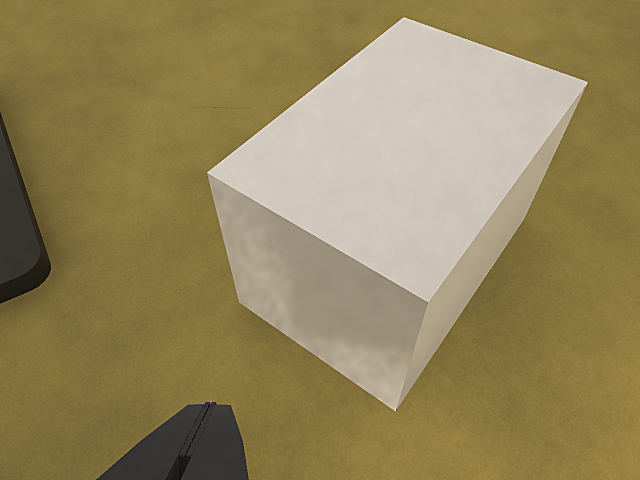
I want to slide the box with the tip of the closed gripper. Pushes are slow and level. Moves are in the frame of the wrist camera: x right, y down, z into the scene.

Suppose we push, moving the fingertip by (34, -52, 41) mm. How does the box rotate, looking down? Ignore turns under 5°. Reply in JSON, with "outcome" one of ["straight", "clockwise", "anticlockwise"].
{"outcome": "clockwise"}

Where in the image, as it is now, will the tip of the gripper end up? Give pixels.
(340, 214)

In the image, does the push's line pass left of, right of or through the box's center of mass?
Left of it

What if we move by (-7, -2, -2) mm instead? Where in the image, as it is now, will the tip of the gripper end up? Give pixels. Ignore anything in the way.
(181, 408)
